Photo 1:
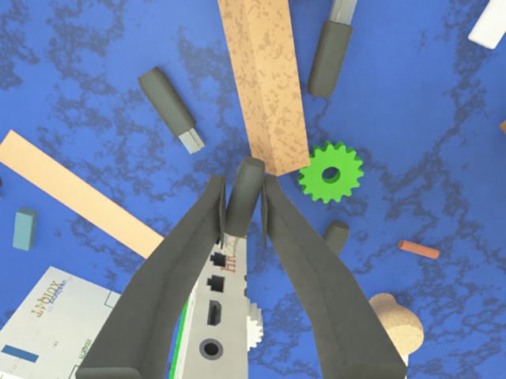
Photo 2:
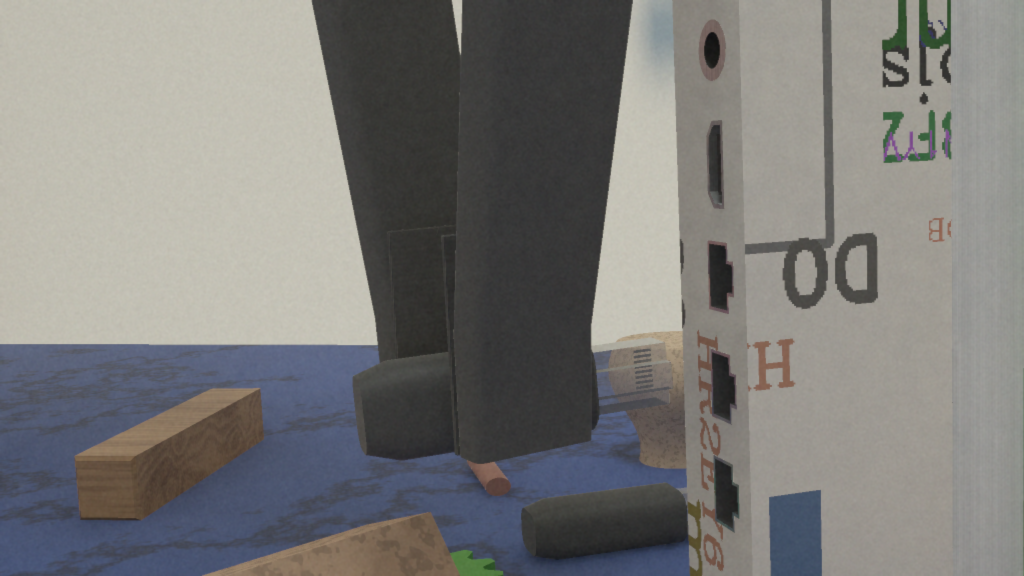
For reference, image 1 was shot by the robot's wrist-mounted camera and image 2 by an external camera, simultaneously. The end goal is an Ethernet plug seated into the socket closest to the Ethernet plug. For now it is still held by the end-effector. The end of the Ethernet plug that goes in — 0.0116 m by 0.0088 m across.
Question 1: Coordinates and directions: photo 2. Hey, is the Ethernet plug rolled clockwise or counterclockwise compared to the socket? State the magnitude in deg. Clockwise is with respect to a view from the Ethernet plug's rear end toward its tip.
0°
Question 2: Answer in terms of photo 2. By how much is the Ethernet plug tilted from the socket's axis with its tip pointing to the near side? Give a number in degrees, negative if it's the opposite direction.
1
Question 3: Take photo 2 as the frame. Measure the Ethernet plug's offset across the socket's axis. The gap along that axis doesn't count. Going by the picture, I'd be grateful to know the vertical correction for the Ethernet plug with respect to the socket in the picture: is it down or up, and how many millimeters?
Down, 4.2 mm
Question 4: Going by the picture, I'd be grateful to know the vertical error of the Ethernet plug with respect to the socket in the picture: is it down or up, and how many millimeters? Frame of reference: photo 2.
Up, 4.2 mm
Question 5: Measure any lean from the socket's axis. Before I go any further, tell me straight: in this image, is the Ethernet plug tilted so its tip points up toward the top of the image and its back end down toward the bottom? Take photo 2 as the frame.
Yes
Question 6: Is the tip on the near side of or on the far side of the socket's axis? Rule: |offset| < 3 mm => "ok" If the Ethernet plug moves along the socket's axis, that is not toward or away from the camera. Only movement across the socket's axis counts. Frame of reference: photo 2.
ok
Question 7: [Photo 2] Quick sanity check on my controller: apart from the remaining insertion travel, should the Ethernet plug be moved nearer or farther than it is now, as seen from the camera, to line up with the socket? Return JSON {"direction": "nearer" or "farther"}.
{"direction": "nearer"}
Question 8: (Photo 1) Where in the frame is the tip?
(227, 250)
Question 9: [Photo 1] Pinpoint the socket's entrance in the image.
(219, 259)
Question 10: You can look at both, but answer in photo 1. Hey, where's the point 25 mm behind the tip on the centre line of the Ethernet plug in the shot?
(238, 213)
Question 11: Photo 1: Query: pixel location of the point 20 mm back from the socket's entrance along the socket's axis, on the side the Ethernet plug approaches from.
(227, 233)
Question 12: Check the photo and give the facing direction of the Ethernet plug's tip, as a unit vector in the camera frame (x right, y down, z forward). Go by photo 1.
[-0.28, 0.88, 0.39]
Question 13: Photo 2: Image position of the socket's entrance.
(721, 386)
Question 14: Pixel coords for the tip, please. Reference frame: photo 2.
(661, 370)
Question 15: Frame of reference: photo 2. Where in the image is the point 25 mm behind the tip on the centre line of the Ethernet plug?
(533, 389)
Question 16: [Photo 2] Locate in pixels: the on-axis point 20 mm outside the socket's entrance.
(621, 397)
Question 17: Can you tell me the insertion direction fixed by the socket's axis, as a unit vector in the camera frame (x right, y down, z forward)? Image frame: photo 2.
[0.96, -0.08, 0.28]
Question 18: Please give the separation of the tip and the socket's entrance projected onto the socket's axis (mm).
11.0
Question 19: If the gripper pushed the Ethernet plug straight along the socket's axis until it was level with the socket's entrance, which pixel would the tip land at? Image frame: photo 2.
(714, 364)
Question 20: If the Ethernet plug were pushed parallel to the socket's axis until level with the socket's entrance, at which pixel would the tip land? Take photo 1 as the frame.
(223, 264)
